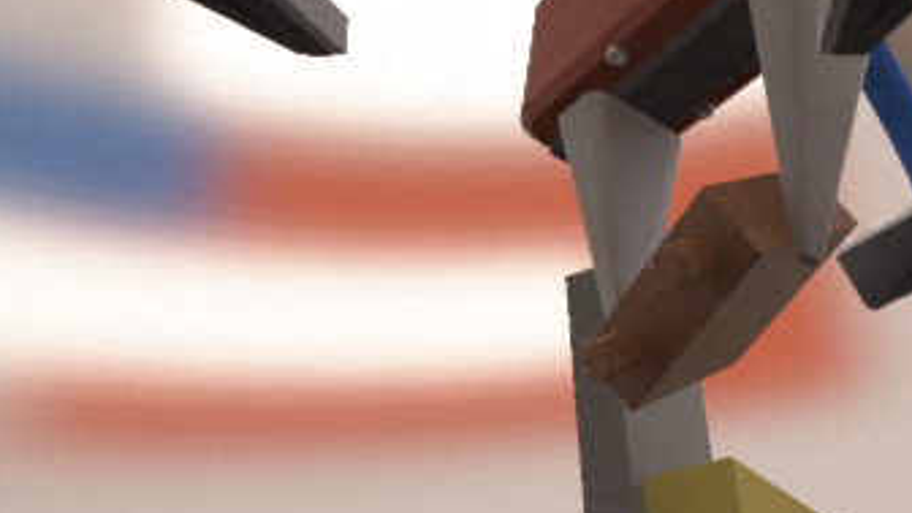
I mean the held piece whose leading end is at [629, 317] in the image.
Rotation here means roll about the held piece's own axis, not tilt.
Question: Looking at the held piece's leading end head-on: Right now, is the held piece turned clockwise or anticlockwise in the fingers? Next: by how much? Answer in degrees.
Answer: anticlockwise, 17.7 degrees

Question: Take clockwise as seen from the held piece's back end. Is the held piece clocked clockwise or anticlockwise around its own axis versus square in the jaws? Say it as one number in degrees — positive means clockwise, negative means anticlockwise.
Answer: +17.7
